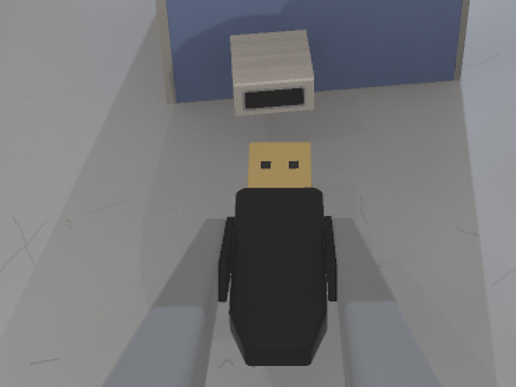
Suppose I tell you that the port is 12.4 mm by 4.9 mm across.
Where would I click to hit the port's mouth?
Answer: [274, 98]

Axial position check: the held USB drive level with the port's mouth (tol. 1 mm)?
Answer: no

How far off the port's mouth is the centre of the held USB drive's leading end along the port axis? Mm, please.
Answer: 12.7 mm

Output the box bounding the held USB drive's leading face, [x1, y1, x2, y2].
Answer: [249, 141, 310, 157]

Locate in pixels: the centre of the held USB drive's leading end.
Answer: [280, 149]

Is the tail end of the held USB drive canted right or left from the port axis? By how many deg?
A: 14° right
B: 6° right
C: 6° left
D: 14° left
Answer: C

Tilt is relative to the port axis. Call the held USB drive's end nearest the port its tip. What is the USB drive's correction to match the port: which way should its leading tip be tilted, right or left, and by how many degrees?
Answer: Left, 6 degrees

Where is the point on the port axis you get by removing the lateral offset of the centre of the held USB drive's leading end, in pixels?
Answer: [280, 146]

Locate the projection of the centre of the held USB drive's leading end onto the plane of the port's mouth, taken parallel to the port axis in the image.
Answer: [274, 101]

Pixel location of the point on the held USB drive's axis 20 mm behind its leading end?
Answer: [279, 238]

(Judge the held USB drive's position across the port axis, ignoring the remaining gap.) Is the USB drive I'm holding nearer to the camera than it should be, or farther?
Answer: It's farther than it should be.

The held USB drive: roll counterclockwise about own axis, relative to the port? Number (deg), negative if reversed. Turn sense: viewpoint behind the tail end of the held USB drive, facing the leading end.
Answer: 0

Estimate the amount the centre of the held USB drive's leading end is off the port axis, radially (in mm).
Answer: 0.8
